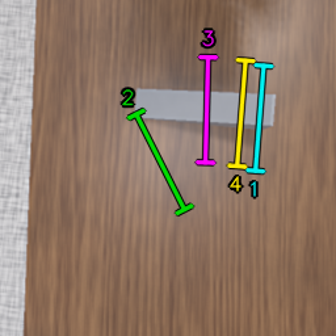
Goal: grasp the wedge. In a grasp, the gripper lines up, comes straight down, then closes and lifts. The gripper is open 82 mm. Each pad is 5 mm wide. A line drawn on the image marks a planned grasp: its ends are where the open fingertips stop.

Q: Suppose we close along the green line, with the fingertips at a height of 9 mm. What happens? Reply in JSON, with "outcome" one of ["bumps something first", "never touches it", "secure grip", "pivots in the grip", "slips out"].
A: {"outcome": "never touches it"}
